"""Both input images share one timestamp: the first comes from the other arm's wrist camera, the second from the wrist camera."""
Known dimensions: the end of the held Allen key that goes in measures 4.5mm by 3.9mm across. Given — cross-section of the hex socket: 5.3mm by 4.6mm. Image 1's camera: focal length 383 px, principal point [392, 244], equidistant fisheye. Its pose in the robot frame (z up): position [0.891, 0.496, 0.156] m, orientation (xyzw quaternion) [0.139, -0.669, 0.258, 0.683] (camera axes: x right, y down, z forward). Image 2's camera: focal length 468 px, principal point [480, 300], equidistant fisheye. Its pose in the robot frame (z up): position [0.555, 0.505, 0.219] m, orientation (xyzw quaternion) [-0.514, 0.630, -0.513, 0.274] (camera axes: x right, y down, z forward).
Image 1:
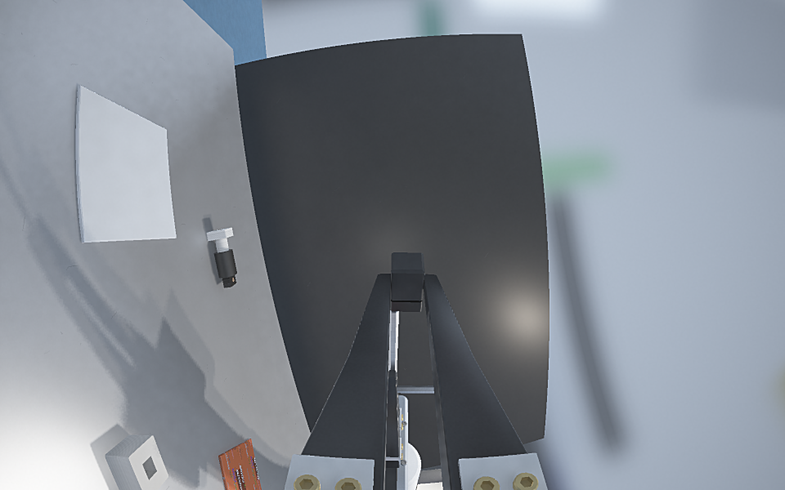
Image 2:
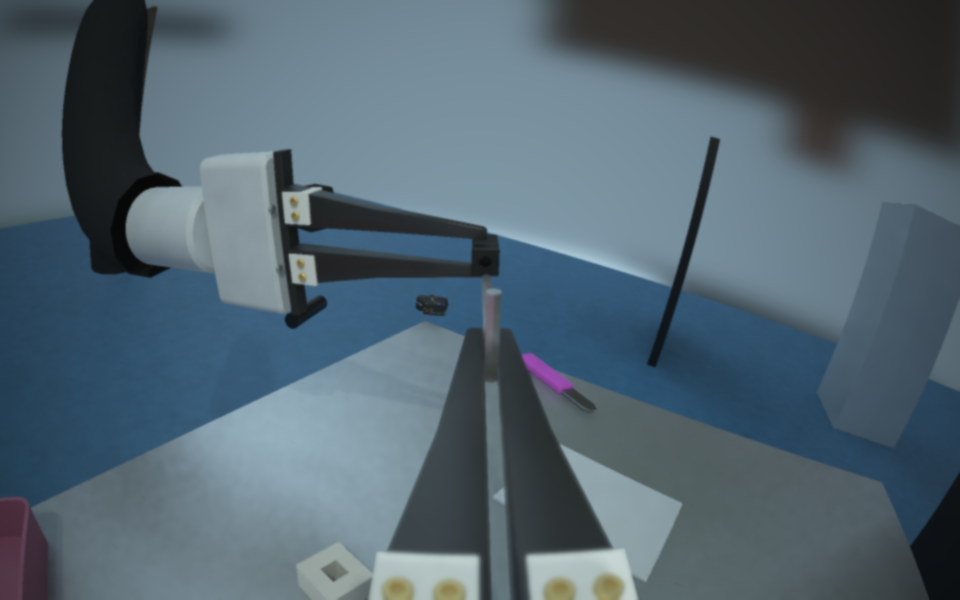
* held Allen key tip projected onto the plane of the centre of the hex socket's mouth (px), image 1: [393, 301]
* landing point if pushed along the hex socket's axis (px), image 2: [486, 274]
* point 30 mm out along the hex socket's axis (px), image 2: [486, 289]
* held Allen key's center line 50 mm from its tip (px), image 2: [489, 334]
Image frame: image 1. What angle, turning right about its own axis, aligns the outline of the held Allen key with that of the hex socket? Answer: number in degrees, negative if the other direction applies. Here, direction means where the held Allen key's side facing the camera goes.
0.0
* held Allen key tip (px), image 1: [393, 309]
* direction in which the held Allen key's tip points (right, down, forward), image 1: [0.01, -0.78, -0.63]
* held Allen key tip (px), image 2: [486, 278]
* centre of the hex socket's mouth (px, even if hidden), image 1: [405, 301]
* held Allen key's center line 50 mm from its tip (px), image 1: [392, 368]
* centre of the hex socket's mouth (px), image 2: [485, 262]
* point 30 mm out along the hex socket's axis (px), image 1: [403, 342]
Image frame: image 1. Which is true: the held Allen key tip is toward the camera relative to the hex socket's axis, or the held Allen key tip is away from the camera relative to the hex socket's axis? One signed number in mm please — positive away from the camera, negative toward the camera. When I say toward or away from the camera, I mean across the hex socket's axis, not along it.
0.3
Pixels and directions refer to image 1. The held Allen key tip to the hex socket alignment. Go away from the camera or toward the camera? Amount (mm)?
toward, 0.3 mm
